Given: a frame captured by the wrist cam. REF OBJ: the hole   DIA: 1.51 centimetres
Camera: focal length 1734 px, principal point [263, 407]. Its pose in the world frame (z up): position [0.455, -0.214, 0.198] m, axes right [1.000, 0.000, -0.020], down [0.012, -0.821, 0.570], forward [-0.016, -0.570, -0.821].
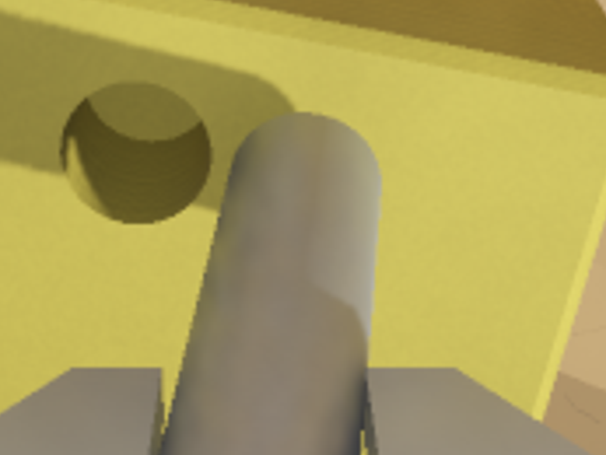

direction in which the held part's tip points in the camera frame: [0.09, -0.54, 0.84]
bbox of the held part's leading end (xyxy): [251, 123, 361, 224]
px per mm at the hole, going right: 10.0

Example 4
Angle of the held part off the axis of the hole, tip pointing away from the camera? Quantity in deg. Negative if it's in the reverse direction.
-4
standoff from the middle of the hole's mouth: 0.003 m
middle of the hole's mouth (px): [136, 154]

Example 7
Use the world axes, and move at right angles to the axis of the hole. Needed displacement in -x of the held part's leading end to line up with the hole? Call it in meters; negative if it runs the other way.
0.017
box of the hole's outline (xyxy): [60, 81, 211, 224]
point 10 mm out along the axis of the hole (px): [129, 192]
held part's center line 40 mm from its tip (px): [271, 389]
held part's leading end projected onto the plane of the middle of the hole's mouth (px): [305, 163]
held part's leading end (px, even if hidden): [306, 174]

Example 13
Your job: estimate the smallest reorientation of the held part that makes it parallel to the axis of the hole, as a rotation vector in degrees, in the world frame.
[-4, 5, 0]

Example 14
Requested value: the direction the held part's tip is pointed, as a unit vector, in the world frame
[0.07, -0.04, -1.00]
